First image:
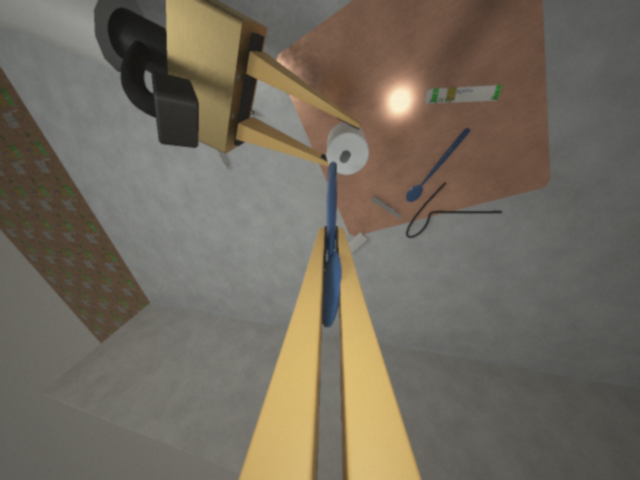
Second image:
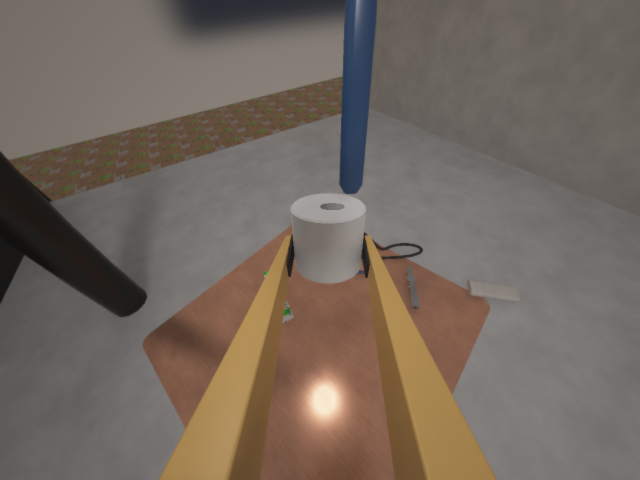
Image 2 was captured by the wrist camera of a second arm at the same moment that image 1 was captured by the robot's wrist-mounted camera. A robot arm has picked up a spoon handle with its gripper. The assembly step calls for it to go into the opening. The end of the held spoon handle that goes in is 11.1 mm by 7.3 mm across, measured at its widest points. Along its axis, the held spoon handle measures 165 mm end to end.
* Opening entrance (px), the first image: (345, 156)
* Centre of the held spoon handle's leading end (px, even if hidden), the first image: (332, 165)
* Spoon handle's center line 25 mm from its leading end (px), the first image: (332, 177)
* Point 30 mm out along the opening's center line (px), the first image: (346, 169)
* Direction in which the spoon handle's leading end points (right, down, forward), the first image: [0.05, -0.66, 0.75]
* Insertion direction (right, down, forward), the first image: [0.04, -0.66, 0.75]
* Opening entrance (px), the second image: (332, 206)
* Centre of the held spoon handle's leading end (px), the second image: (350, 192)
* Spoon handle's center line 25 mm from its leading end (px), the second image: (353, 136)
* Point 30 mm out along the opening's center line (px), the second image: (333, 148)
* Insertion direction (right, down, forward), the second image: [0.01, 0.86, 0.51]
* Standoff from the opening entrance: 11.4 mm
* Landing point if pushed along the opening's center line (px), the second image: (349, 213)
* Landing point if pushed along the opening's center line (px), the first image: (332, 160)

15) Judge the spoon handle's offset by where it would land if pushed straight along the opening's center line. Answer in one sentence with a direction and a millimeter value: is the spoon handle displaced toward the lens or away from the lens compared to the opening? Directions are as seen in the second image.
It is displaced 9.5 mm toward the lens.

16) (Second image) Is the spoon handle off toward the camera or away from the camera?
toward the camera

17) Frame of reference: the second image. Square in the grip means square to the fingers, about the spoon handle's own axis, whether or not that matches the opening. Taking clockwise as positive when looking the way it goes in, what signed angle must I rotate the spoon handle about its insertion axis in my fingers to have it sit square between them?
-19°

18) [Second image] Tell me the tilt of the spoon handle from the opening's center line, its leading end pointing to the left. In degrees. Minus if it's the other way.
0

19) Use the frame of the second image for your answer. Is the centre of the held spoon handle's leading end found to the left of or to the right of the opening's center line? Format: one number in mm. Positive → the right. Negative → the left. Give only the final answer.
9.0

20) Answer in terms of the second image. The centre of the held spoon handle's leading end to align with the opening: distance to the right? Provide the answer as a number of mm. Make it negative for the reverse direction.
-9.0

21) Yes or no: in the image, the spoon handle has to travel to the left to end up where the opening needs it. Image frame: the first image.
No

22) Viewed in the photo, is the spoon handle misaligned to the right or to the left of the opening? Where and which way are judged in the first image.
Left
